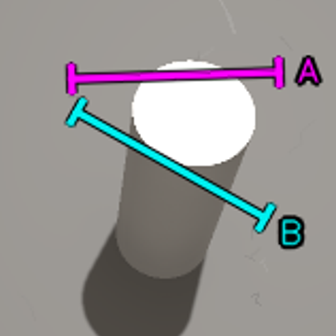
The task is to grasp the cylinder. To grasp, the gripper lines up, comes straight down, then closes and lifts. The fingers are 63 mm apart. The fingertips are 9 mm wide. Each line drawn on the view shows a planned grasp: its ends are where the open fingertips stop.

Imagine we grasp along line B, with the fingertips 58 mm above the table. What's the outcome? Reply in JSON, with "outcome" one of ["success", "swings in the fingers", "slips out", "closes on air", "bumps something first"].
{"outcome": "success"}
